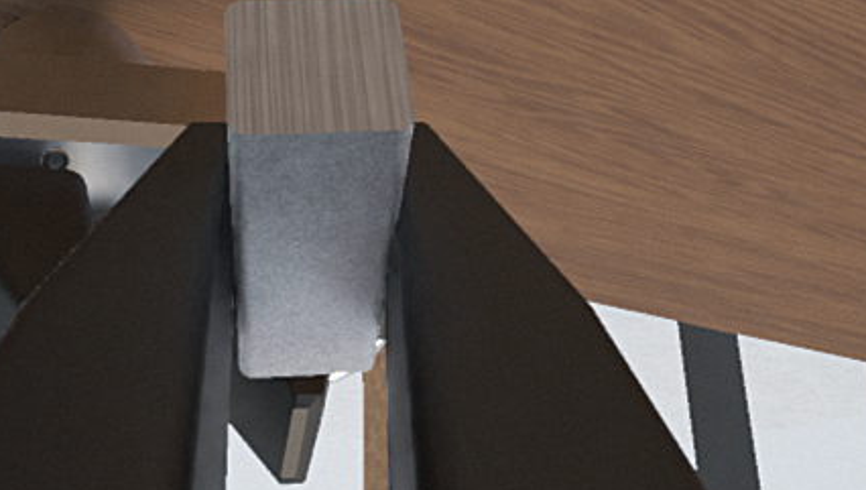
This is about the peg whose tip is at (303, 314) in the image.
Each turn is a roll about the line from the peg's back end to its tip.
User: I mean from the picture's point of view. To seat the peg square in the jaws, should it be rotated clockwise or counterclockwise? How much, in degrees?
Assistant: clockwise, 4°

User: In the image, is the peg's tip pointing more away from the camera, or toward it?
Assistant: away

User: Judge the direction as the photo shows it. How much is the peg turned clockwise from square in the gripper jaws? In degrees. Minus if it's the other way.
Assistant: -4

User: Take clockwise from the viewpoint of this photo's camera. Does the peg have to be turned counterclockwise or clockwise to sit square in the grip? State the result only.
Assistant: clockwise
